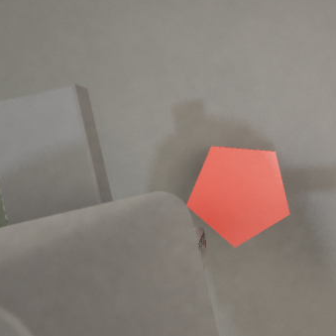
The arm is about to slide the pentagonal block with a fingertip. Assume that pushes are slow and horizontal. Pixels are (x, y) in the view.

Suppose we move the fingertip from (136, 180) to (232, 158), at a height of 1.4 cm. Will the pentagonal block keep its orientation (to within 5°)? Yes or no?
No
